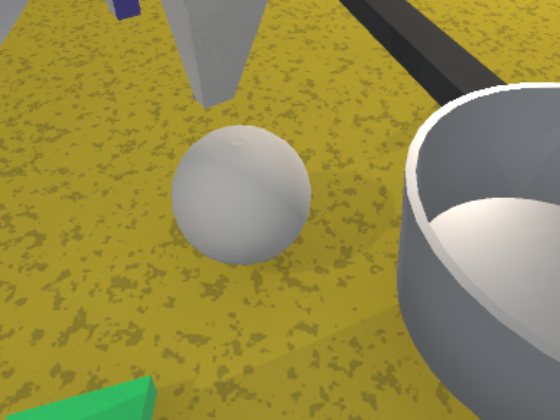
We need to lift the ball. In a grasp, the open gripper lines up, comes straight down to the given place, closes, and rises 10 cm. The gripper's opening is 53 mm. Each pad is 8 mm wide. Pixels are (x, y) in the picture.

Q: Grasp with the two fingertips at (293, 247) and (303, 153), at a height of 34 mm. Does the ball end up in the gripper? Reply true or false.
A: false
